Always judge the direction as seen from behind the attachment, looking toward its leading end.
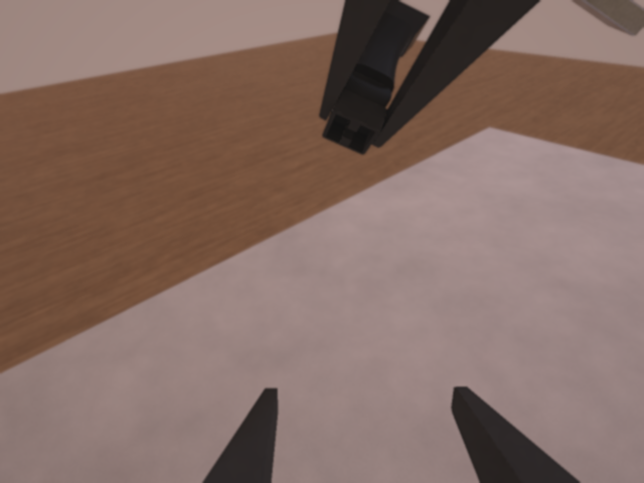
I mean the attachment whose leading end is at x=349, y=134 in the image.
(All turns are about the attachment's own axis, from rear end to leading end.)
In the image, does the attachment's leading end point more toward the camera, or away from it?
Toward

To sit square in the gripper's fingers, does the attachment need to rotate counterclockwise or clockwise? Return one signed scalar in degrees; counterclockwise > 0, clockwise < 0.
5.4
